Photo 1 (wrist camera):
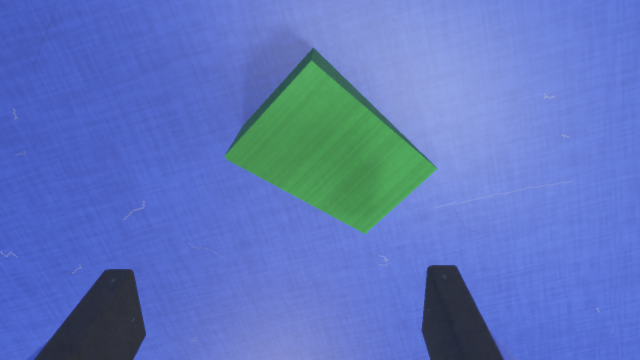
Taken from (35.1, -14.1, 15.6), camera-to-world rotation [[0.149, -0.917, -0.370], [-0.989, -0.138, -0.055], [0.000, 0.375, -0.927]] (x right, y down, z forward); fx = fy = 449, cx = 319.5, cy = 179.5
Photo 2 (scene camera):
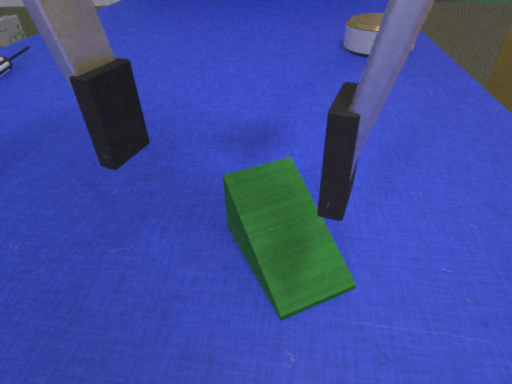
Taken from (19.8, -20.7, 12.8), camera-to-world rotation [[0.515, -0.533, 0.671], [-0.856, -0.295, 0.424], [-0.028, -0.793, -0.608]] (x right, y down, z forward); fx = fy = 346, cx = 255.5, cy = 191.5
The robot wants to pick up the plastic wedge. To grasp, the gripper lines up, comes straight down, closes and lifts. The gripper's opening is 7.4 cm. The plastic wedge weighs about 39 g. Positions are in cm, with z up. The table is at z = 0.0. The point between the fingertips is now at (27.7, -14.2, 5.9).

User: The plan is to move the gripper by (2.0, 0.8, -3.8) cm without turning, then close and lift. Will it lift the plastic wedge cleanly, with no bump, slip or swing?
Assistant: No.
